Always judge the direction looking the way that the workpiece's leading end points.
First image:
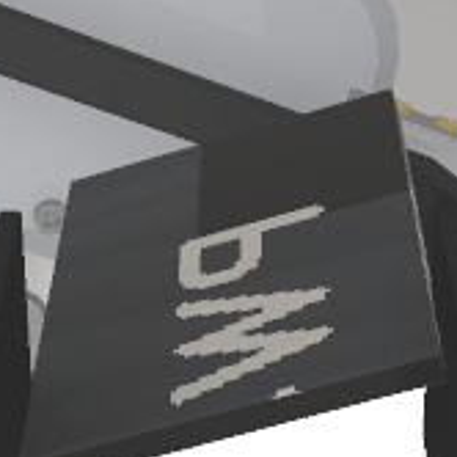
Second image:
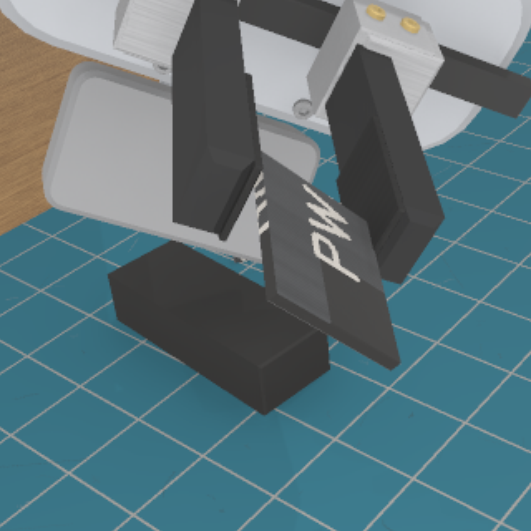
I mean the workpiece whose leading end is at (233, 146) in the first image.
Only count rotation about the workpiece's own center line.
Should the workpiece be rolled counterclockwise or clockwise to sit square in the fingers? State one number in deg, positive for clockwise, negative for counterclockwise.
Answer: 18

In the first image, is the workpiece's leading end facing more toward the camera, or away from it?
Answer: Away
